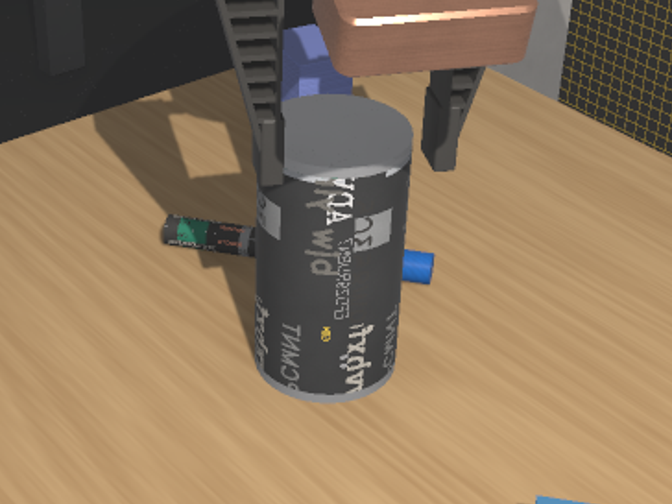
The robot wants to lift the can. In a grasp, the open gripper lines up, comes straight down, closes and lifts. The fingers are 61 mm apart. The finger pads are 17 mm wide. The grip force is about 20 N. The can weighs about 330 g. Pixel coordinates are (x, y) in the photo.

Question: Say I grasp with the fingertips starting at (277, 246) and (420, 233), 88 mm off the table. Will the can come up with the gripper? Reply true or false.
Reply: false
